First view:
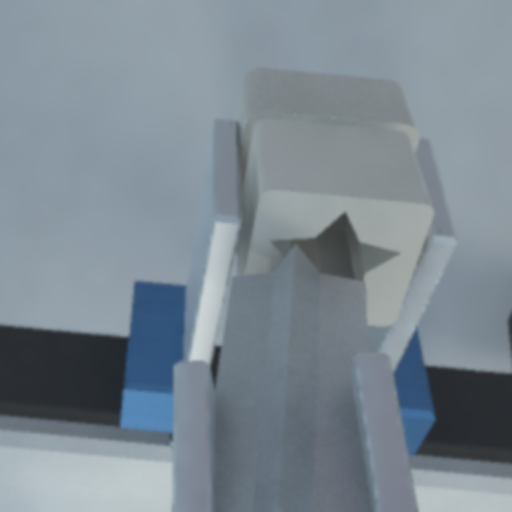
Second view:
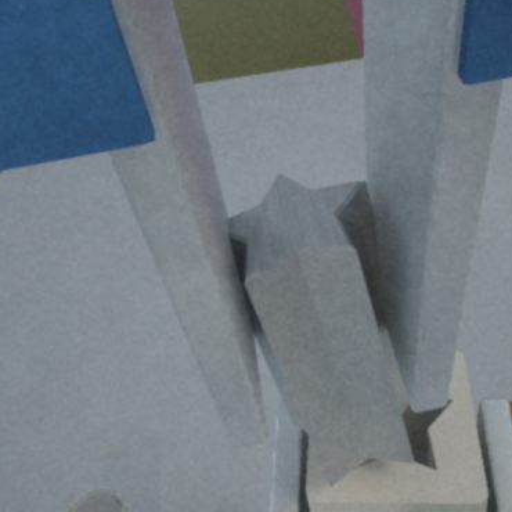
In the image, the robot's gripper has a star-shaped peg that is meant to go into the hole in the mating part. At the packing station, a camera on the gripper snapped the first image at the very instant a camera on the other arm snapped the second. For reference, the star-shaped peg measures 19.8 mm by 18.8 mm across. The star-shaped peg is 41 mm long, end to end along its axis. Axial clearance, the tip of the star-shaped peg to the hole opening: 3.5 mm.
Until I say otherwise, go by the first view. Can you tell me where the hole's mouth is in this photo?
(331, 262)
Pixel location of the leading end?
(298, 292)
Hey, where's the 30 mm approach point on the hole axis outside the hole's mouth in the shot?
(361, 440)
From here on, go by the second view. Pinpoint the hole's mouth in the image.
(390, 418)
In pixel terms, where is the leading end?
(359, 425)
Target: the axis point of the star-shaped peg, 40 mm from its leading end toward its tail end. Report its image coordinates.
(290, 223)
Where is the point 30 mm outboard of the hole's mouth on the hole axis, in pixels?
(382, 281)
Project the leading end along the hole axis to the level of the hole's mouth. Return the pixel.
(361, 439)
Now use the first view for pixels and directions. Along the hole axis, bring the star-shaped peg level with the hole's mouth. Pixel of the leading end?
(296, 275)
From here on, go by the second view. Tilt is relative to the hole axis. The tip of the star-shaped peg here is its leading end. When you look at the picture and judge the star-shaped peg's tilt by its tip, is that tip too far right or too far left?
The tip is too far right.
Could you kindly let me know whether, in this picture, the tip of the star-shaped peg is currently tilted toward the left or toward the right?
The tip is tilted toward the right.
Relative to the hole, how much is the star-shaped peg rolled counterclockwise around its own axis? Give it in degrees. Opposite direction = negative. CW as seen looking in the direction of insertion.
12
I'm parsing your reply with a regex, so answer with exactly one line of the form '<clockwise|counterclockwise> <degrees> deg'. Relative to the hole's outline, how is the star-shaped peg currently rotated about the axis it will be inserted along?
counterclockwise 12 deg
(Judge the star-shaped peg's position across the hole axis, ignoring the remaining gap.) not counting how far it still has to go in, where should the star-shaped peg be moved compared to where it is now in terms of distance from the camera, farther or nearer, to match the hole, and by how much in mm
farther, 3.3 mm
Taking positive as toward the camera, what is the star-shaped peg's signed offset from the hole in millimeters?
+3.3 mm
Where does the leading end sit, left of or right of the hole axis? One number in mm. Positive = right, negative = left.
-4.8
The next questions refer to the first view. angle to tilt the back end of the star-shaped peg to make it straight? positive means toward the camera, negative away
-2°
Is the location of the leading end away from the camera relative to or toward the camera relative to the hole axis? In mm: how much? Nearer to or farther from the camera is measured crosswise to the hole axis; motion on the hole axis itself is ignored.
away, 2.1 mm
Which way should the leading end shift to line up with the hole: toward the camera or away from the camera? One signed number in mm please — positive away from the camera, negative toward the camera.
-2.1
